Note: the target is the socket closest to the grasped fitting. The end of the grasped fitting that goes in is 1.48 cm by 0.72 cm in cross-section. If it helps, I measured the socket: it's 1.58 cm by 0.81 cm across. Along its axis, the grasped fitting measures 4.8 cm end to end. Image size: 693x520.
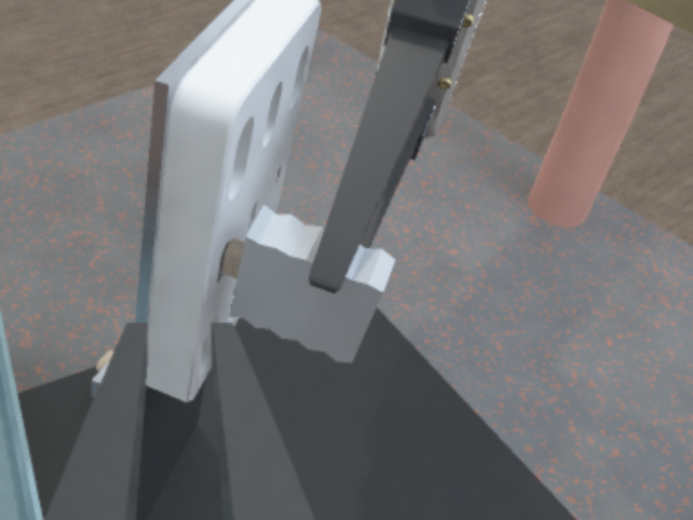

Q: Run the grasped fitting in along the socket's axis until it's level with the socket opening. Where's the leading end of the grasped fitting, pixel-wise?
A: (226, 255)
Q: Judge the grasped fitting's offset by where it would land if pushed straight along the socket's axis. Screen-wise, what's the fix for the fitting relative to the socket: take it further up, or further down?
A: Take it further down on the screen.
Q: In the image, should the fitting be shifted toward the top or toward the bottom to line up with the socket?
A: Toward the bottom
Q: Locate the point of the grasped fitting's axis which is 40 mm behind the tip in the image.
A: (347, 303)
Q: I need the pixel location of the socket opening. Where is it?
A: (223, 262)
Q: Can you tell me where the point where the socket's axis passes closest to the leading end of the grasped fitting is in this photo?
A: (224, 262)
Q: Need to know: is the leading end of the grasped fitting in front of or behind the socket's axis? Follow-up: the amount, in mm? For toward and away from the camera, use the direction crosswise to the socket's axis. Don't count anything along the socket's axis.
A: Unclear from this view: somewhere between 11.0 mm in front and 2.0 mm behind. A closer look or another angle would help.
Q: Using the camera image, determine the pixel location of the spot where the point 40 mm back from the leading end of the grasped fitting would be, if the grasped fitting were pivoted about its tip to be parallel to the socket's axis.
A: (348, 299)
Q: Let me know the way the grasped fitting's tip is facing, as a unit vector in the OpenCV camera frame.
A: [-0.91, -0.37, 0.21]
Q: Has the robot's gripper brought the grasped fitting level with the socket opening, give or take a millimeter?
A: Yes
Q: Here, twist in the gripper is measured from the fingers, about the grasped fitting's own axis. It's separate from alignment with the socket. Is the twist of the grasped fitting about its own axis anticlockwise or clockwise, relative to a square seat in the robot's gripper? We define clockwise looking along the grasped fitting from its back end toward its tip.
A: Clockwise
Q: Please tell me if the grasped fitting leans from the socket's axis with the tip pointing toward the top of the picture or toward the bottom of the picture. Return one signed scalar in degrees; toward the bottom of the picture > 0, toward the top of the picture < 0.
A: -2
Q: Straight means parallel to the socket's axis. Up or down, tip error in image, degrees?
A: Up 2°
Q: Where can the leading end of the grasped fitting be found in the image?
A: (227, 255)
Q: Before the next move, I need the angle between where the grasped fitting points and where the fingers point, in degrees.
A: 91°
